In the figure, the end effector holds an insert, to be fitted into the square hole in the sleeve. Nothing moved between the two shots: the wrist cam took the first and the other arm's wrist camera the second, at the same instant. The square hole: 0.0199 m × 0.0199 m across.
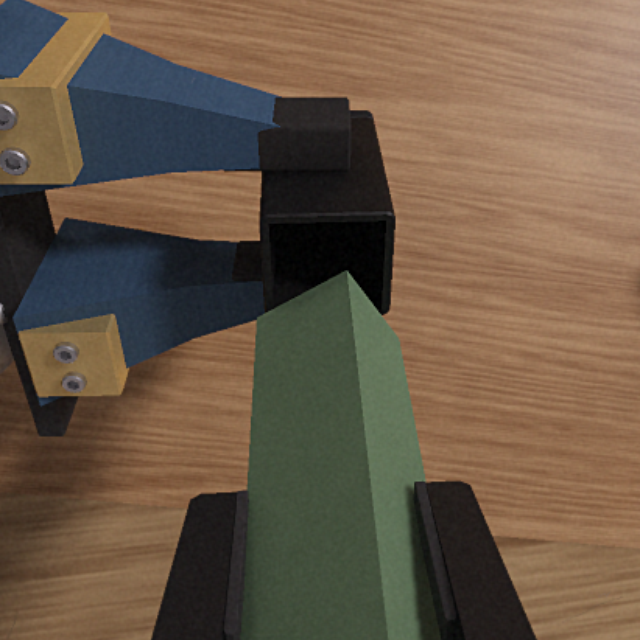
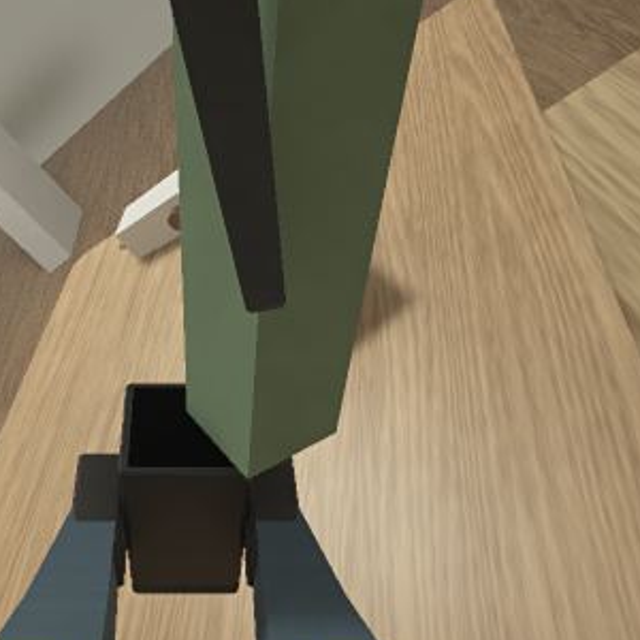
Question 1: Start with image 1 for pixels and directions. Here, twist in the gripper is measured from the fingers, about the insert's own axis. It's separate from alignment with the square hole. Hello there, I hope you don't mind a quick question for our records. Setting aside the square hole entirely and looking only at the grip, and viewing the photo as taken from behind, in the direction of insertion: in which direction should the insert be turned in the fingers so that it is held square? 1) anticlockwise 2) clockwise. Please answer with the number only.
2
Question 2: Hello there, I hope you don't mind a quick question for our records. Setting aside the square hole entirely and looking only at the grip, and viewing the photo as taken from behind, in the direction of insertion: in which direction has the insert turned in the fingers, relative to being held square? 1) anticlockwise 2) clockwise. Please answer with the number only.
1
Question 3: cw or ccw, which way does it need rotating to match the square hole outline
cw
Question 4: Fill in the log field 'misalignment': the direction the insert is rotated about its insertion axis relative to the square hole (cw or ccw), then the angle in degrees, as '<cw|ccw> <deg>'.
ccw 32
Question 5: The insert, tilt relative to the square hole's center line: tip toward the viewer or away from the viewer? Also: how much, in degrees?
Away, 2°
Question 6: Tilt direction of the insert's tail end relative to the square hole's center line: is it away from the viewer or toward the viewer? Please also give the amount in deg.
Toward, 2°
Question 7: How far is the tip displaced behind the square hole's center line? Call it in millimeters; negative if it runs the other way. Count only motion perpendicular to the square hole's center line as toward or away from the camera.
13.5
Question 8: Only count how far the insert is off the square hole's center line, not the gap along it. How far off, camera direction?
13.5 mm too far from the camera.
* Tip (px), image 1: [329, 328]
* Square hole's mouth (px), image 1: [327, 268]
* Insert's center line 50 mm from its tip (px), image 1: [347, 579]
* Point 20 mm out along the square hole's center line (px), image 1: [333, 347]
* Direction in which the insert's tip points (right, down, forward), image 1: [-0.08, -0.54, 0.84]
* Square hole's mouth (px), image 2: [185, 424]
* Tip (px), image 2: [260, 421]
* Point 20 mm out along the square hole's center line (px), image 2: [185, 338]
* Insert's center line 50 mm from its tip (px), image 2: [281, 149]
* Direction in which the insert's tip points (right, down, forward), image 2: [0.03, 0.69, 0.73]
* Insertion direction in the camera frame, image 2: [0.00, 0.69, 0.72]
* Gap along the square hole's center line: 0.5 mm
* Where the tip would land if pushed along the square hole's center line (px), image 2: [259, 423]
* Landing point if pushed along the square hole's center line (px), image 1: [329, 326]
